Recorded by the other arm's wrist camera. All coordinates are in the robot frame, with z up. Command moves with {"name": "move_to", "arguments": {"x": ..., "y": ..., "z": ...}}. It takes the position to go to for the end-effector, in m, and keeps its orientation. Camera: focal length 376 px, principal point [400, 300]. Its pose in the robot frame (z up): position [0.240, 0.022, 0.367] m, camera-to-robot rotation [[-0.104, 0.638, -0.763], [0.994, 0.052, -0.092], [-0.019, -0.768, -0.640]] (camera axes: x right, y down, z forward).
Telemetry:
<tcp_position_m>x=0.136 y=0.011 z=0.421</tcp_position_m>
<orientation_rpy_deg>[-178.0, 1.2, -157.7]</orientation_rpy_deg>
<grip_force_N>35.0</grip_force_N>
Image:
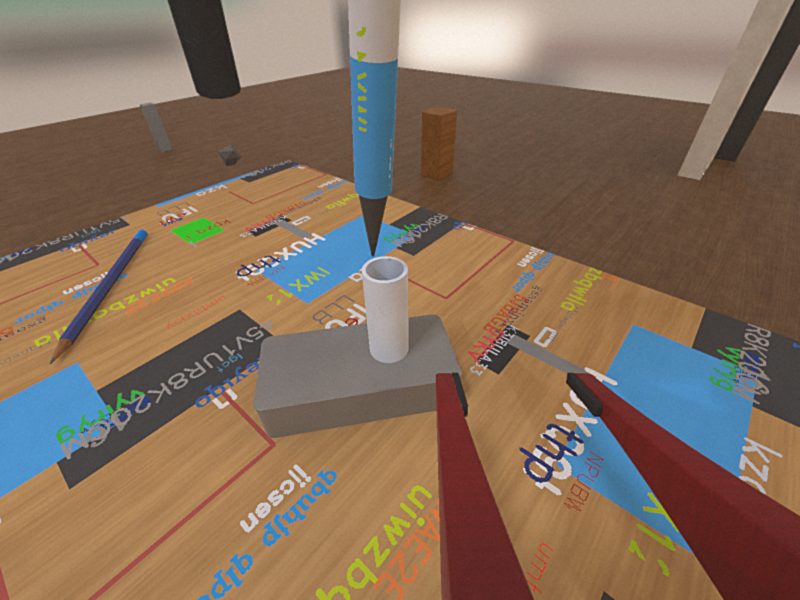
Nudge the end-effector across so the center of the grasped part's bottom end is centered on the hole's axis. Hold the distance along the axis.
{"name": "move_to", "arguments": {"x": 0.135, "y": 0.015, "z": 0.421}}
